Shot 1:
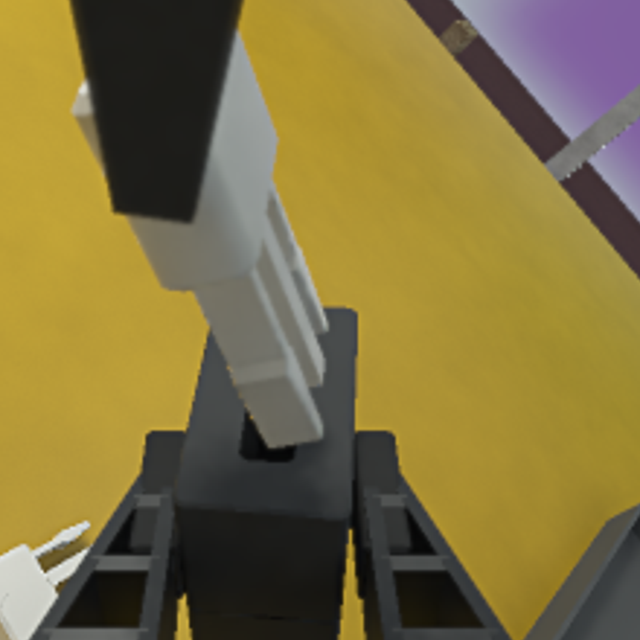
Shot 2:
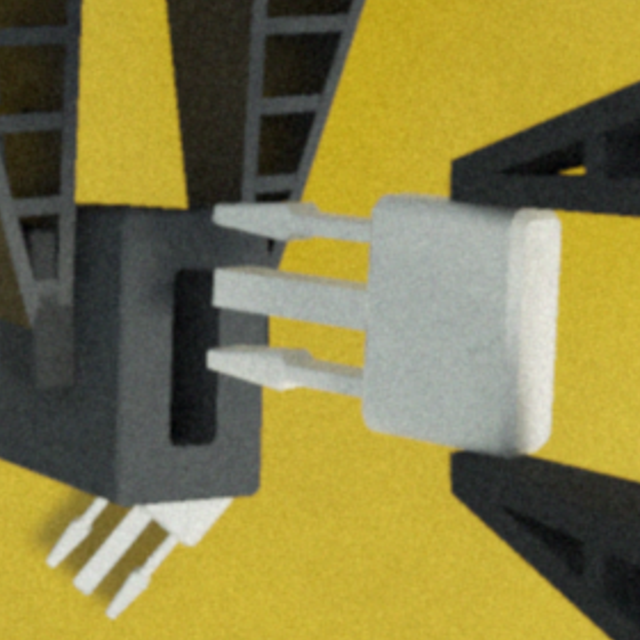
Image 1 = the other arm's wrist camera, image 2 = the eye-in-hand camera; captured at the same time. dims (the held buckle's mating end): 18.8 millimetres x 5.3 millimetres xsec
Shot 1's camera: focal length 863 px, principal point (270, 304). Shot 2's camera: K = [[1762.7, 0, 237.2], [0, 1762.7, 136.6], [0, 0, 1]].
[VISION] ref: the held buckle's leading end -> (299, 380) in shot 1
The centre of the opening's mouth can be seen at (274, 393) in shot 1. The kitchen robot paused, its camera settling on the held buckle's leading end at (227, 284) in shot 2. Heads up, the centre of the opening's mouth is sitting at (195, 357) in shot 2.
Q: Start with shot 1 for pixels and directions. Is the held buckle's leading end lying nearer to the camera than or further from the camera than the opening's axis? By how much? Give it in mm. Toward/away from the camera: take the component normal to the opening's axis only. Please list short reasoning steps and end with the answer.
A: Shot 1: tip at (299, 380), opening at (274, 393)
Shot 2: tip at (227, 284), opening at (195, 357)
Let g be the gap along the axis, d the offset away from shot 1's camera, and s the offset to the right in shot 1
s ≈ 2.6 mm
In shot 1 it looks 1.3 mm out along the axis: 0.67 g + 0.74 d - 0.01 s = 1.3
In shot 2 it looks -8.0 mm across the axis (down is positive): 0.96 d + 0.29 s = -8.0
Solving: g = 12.1 mm, d = -9.1 mm
Answer: 9.1 mm nearer
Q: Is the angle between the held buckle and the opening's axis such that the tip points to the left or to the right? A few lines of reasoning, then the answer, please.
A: Tip at (299, 380)
20 mm back along its center line: (228, 213)
If it were straight, that would be at (303, 215)
The difference has a component of 75.8 px to the left
At about 11.87 px/mm, that's 75.8 / 11.87 = 6.4 mm
Its back end leans asin(6.4 / 20) = 19° that way, so its tip points to the right
Answer: Right
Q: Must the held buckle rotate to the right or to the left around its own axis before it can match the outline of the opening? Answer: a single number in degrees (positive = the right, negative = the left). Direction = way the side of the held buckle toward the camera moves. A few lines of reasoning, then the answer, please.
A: Across its tip, its midline runs from (274, 385) to (325, 375)
Matched to the opening, that would run from (274, 384) to (325, 376)
So it's rolled about 2° to the right
Answer: -2
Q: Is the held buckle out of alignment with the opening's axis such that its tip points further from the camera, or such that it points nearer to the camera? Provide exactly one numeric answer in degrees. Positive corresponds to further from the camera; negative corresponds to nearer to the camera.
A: -5
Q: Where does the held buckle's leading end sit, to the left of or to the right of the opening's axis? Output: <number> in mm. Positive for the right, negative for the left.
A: 2.6
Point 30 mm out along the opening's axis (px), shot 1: (273, 174)
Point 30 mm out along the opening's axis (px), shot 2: (350, 390)
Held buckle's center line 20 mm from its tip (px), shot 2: (384, 309)
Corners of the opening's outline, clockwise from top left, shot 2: (173, 268), (221, 268), (216, 444), (168, 447)
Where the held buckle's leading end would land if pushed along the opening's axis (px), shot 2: (171, 277)
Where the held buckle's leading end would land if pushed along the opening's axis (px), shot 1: (297, 457)
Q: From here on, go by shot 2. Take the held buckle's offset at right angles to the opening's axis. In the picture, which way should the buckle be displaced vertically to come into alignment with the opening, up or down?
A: Down
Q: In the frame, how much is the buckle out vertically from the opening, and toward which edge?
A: 8.2 mm, toward the top edge
